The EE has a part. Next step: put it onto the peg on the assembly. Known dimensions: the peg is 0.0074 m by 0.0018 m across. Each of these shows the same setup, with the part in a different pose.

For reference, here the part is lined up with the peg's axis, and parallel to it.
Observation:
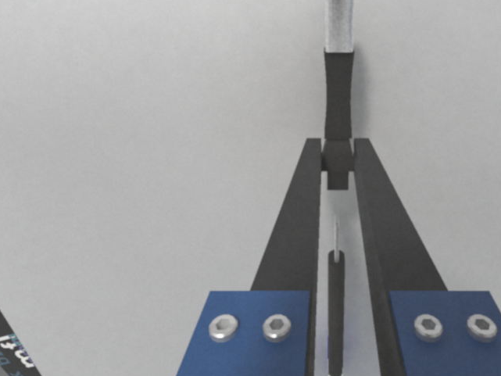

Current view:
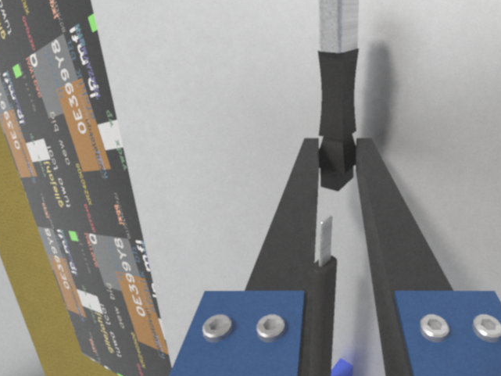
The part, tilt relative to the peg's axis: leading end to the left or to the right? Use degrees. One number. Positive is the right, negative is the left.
2

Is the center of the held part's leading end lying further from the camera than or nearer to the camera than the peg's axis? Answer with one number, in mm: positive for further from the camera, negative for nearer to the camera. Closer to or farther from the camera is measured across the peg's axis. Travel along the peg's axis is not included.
7.6

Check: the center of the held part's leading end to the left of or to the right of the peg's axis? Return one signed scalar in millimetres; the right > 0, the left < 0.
3.6

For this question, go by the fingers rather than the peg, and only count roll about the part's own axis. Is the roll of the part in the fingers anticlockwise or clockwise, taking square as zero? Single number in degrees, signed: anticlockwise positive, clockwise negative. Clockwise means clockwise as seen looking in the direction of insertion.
-29
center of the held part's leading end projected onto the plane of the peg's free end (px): [335, 209]
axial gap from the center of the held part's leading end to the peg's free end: 12.3 mm
